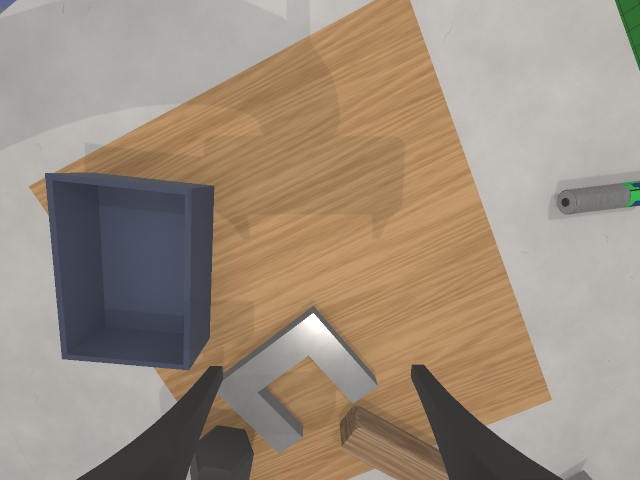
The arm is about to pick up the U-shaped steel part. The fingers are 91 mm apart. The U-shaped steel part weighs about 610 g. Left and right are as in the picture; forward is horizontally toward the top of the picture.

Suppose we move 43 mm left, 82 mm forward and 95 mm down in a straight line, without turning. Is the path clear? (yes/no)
no
